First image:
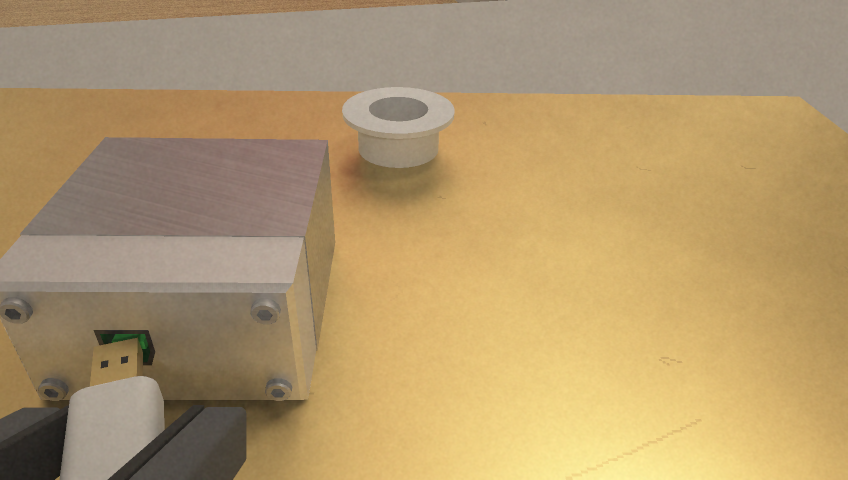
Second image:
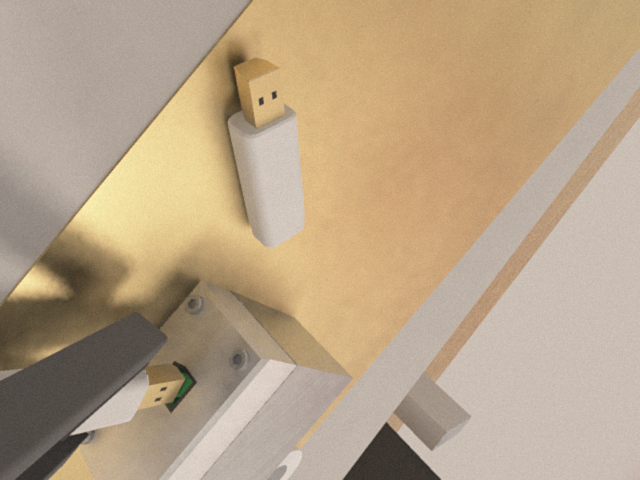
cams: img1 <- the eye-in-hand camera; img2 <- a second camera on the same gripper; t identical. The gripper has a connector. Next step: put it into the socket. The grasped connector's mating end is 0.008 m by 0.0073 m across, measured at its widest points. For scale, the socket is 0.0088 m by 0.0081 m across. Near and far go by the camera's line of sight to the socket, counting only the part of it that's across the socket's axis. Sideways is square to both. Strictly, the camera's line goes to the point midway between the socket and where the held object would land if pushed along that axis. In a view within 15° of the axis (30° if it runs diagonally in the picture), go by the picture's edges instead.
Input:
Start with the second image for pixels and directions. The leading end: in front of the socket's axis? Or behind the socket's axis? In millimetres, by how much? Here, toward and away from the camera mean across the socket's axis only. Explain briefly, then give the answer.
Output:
The second image: leading end at (173, 380), socket at (174, 384)
The first image: leading end at (120, 354), socket at (127, 348)
Let g be the gap along the axis, d the offset away from the second image's camera, and s the offset downward in the second image
s ≈ -0.9 mm
In the second image it looks 0.6 mm out along the axis: 0.65 g + 0.76 d = 0.6
In the first image it looks -0.6 mm across the axis (right is positive): 0.94 d + 0.35 s = -0.6
Solving: g = 1.3 mm, d = -0.3 mm
=> In front, 0.3 mm
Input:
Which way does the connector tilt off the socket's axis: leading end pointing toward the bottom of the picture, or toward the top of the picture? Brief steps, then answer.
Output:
Leading end at (173, 380)
10 mm back along its center line: (139, 386)
If it were straight, that would be at (146, 377)
The difference has a component of 9.9 px toward the bottom of the picture
At about 4.29 px/mm, that's 9.9 / 4.29 = 2.3 mm
Its tail end leans asin(2.3 / 10) = 13° that way, so its leading end points toward the top of the picture
=> Up
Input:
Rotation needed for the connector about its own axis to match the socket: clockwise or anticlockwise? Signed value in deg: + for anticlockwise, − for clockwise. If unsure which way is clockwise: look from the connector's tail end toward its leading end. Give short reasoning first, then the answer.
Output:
Across its leading end, its midline runs from (166, 370) to (179, 390)
Matched to the socket, that would run from (166, 370) to (179, 390)
So it's rolled about 0°
=> 0
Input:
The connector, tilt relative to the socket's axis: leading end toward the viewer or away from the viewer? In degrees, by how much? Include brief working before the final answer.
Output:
Leading end at (173, 380)
10 mm back along its center line: (139, 386)
If it were straight, that would be at (146, 377)
The difference has a component of 6.4 px away from the viewer
At about 3.07 px/mm, that's 6.4 / 3.07 = 2.1 mm
Its tail end leans asin(2.1 / 10) = 12° that way, so its leading end points toward the viewer
=> Toward, 12°
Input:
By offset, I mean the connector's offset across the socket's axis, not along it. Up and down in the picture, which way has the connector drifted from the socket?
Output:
Up
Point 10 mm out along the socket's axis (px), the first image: (108, 386)
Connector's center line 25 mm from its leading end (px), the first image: (115, 457)
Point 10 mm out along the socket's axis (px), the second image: (148, 381)
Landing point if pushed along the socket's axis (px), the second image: (176, 380)
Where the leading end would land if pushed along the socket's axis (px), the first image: (123, 349)
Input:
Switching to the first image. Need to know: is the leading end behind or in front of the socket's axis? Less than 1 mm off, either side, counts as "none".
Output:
none
